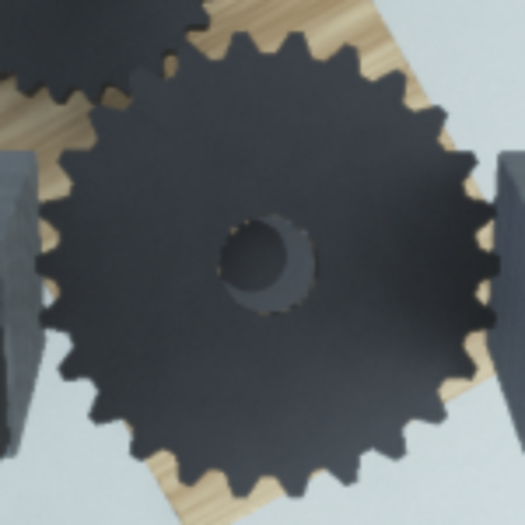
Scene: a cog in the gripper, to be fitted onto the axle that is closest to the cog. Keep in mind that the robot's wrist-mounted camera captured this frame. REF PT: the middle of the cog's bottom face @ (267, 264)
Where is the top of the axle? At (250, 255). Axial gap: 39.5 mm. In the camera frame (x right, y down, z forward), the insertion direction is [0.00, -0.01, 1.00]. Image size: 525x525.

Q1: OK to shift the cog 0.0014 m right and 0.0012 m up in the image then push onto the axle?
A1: Not yet. That move goes the wrong way. Move the cog 0.0014 m left and 0.0012 m up in the image. Then slide it straight on.
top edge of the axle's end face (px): (250, 219)
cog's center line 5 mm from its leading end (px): (267, 264)
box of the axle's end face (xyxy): [214, 219, 286, 291]
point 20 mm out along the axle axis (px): (252, 255)
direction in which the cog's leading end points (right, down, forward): [0.00, -0.01, 1.00]
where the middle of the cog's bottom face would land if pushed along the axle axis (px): (260, 264)
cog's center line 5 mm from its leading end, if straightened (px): (268, 265)
